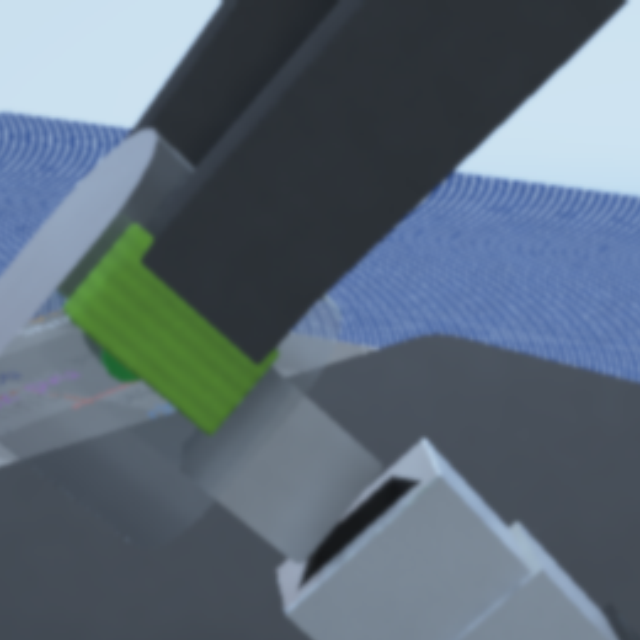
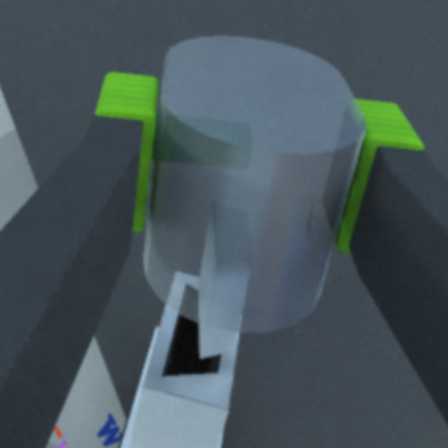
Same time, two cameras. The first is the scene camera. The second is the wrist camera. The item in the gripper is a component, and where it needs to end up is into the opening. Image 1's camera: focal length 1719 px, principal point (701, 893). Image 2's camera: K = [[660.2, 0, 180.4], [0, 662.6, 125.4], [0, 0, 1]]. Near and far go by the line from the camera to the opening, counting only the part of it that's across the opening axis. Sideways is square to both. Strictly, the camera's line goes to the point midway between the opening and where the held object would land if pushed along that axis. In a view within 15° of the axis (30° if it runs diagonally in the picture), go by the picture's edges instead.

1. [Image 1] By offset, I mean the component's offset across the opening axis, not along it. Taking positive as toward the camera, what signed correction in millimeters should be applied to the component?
+3.2 mm

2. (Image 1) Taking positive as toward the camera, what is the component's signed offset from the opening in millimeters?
-3.2 mm

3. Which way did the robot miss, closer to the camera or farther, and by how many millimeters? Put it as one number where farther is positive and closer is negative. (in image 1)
+3.2 mm

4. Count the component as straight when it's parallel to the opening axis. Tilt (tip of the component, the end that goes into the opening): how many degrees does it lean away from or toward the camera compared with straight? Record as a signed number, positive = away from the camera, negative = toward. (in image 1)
3°

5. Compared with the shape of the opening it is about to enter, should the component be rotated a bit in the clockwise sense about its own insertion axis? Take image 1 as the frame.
Yes

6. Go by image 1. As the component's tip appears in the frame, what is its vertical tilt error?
Tip tilted up

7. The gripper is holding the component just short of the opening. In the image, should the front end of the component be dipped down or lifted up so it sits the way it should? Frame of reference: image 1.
down

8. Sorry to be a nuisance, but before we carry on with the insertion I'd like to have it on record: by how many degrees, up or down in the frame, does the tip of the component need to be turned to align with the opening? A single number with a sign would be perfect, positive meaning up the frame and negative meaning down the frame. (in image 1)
-4°
